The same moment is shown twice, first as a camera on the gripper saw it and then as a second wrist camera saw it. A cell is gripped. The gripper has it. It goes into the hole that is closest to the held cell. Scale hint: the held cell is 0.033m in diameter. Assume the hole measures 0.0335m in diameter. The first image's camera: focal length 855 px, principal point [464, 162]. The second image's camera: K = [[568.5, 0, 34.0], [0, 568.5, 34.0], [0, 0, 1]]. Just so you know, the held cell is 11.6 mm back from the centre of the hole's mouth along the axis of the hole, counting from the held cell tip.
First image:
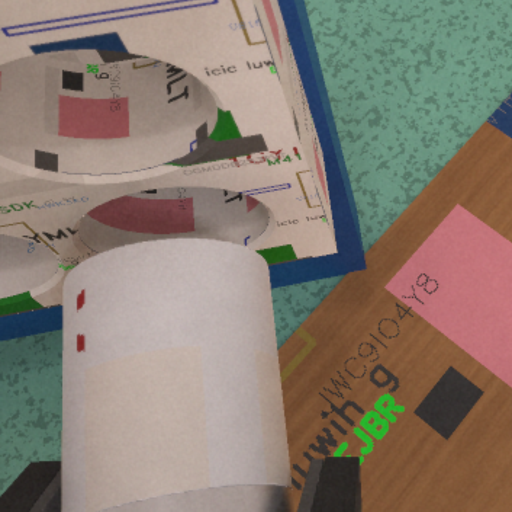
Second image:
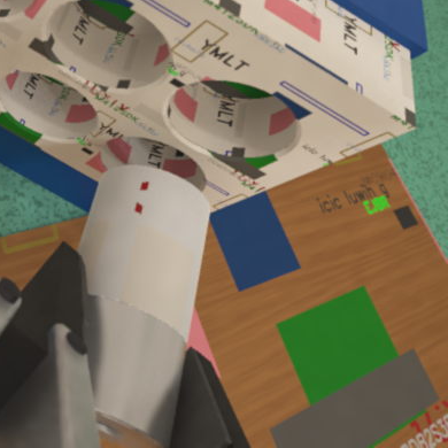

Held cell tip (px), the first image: [169, 278]
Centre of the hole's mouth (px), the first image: [177, 232]
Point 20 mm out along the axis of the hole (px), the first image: [183, 337]
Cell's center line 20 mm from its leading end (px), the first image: [175, 394]
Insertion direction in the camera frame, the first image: [-0.20, -0.87, 0.45]
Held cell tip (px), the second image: [153, 195]
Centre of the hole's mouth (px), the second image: [149, 170]
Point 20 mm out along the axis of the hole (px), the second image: [134, 226]
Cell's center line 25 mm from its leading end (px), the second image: [133, 276]
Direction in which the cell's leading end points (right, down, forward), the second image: [0.35, -0.70, 0.62]
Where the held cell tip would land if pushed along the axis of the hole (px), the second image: [161, 163]
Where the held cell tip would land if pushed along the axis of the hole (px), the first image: [166, 217]

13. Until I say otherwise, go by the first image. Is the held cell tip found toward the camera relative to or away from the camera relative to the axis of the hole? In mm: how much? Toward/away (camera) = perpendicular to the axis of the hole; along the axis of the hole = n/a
6.7 mm toward

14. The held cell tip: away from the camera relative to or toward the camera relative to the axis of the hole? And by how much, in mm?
6.7 mm toward

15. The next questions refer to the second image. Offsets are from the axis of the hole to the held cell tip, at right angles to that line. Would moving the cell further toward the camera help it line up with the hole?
No

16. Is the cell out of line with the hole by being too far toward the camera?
Yes

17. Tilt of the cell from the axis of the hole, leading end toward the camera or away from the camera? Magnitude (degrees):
0°
